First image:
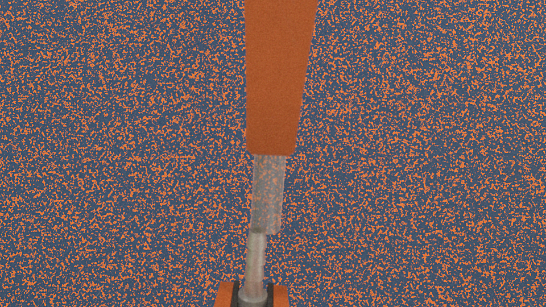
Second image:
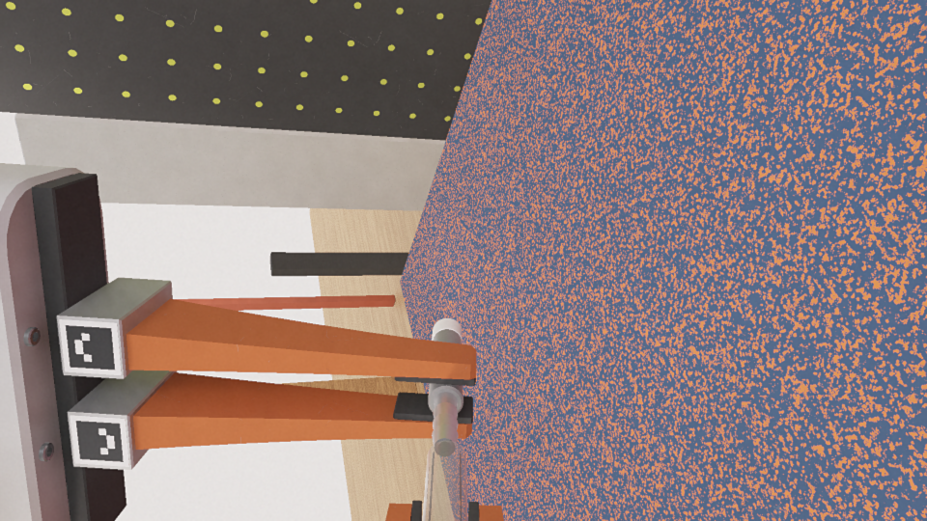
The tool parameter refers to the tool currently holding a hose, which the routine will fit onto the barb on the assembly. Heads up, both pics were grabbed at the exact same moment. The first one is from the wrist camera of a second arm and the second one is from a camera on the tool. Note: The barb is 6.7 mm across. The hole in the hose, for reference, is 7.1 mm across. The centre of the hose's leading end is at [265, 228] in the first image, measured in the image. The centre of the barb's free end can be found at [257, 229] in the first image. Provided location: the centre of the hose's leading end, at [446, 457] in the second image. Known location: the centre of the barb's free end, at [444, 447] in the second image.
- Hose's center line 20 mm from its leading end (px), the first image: [269, 169]
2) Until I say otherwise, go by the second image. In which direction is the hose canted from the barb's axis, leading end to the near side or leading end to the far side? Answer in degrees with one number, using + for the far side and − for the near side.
+1
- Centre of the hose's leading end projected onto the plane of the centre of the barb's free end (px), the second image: [446, 456]
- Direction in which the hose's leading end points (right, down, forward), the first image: [-0.07, 0.96, 0.28]
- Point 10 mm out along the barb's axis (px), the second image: [444, 470]
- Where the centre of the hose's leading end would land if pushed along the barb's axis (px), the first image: [265, 229]
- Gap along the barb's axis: 0.5 mm
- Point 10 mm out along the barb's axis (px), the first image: [259, 201]
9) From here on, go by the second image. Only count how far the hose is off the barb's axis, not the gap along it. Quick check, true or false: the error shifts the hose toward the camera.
False
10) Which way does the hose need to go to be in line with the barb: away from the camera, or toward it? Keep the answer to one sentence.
It needs to go toward the camera.
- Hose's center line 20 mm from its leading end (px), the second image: [445, 506]
